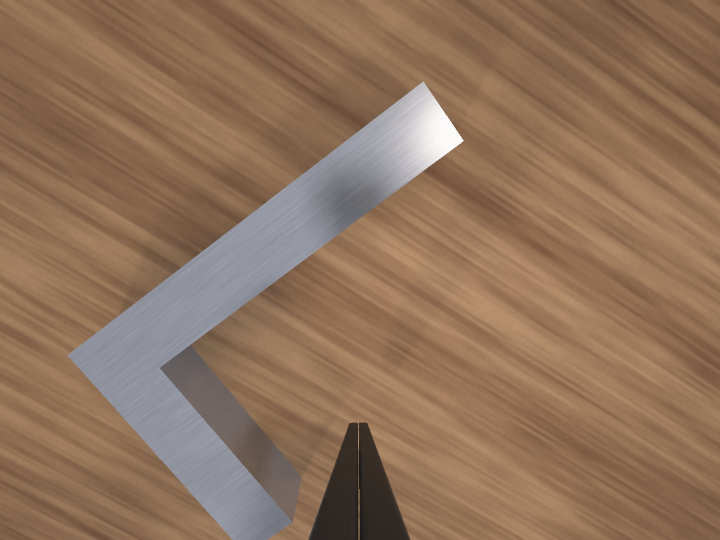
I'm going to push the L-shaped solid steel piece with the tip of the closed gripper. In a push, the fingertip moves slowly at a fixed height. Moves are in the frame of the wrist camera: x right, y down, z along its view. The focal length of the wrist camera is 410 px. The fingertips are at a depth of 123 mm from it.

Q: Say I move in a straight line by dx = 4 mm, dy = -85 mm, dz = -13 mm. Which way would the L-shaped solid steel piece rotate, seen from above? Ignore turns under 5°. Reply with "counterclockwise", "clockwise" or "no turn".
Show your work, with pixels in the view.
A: The push goes from [358, 432] to [373, 132].
In the view, it goes mostly up.
The center of mass is at [248, 316].
The push's line passes right of the center of mass.
Pushing up, right of the center of mass, turns it counterclockwise.
Answer: counterclockwise
